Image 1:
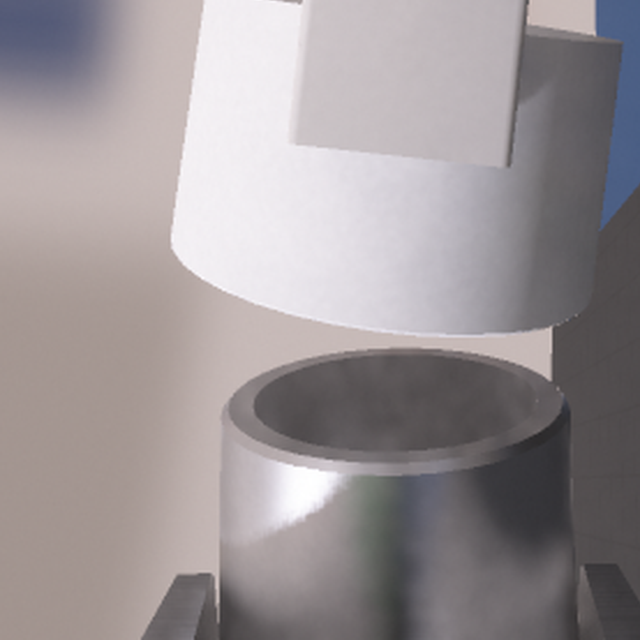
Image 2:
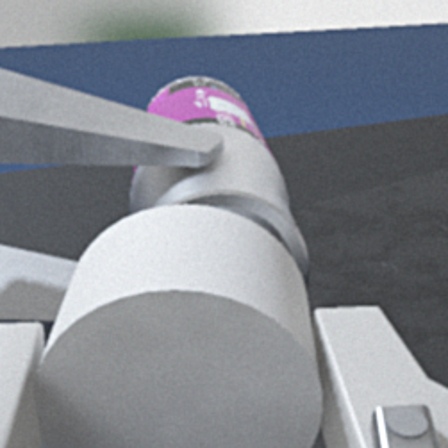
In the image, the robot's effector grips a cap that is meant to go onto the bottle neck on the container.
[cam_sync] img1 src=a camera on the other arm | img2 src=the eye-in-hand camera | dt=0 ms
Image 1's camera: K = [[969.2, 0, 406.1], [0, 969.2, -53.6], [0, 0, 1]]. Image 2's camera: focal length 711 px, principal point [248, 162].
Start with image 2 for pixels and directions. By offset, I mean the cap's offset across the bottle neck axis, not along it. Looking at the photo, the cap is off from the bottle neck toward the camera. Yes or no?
Yes

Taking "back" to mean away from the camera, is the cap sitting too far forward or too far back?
too far forward

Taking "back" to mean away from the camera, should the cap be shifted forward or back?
back

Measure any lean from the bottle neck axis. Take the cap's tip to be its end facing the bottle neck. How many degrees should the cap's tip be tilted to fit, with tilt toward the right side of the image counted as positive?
-6°

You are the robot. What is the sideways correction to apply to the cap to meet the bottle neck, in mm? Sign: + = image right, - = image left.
+6.0 mm

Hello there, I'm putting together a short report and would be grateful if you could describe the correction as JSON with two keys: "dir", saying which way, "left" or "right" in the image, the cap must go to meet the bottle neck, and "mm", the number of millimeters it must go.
{"dir": "right", "mm": 6.0}

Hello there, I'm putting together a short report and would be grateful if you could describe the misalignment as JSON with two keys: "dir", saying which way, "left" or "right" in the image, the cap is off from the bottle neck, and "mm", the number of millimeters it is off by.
{"dir": "left", "mm": 6.0}

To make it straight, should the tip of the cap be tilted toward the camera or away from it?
The tip should be tilted 8° away from the camera.

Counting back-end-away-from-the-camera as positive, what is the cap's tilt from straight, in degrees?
8 degrees
